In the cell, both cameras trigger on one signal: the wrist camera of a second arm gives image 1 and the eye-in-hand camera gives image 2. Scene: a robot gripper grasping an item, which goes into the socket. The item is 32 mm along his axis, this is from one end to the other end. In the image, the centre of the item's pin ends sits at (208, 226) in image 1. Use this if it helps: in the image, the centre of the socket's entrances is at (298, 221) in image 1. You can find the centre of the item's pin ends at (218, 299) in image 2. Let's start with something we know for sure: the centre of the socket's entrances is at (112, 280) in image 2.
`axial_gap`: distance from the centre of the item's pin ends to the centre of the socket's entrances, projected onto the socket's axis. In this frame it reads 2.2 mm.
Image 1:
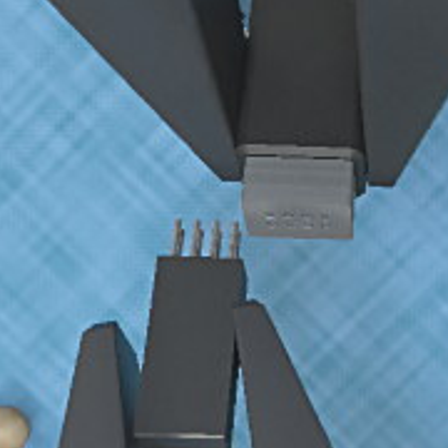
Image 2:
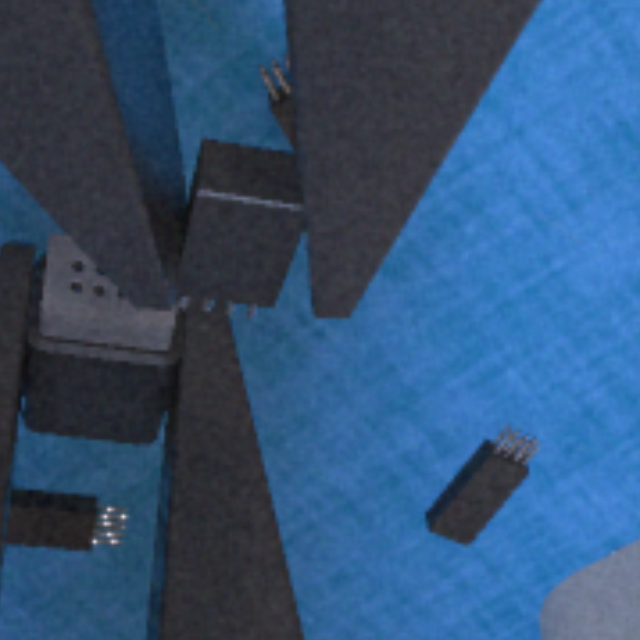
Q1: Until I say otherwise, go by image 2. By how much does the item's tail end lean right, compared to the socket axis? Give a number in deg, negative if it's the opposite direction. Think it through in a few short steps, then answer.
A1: Tip at (218, 299)
30 mm back along its center line: (254, 181)
If it were straight, that would be at (253, 180)
The difference has a component of 0.9 px right
At about 10.3 px/mm, that's 0.9 / 10.3 = 0.1 mm
Its tail end leans asin(0.1 / 30) = 0° that way
=> 0
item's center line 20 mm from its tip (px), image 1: (192, 359)
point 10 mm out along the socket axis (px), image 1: (293, 284)
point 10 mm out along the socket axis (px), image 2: (118, 244)
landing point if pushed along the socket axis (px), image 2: (216, 306)
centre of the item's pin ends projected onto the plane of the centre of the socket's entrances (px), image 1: (210, 212)
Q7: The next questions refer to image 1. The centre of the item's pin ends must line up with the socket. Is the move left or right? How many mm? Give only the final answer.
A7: 11.9 mm right
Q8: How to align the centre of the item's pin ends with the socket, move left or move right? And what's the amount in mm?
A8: 11.9 mm right
